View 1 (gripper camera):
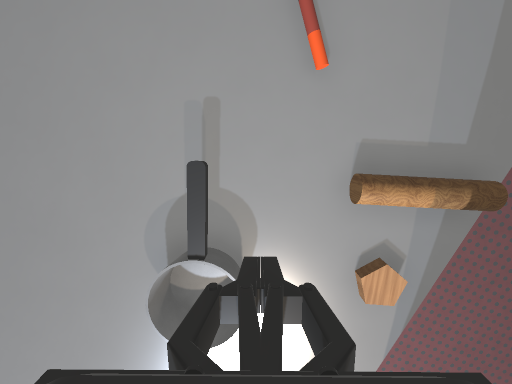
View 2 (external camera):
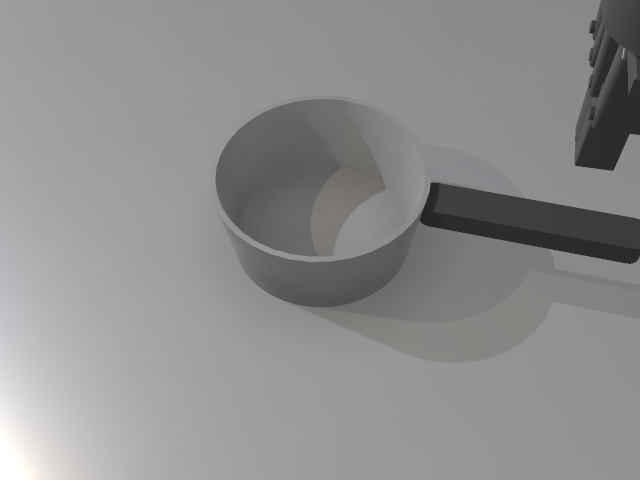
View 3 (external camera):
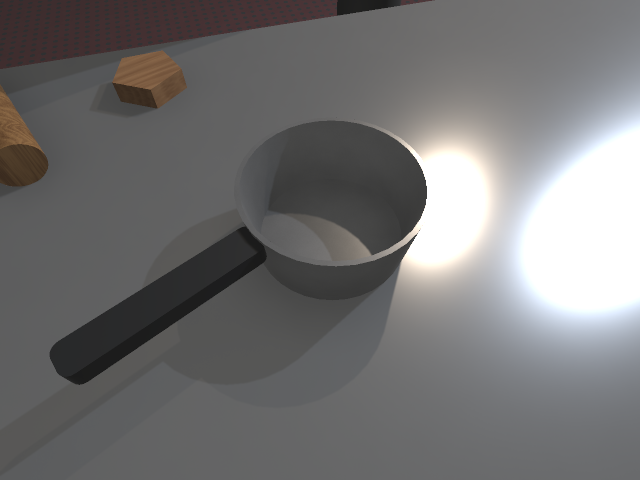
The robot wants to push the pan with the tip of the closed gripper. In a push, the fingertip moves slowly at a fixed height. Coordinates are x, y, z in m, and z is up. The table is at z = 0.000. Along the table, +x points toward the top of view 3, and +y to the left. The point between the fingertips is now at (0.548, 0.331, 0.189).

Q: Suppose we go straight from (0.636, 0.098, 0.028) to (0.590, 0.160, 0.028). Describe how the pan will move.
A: It slides along with almost no turn.
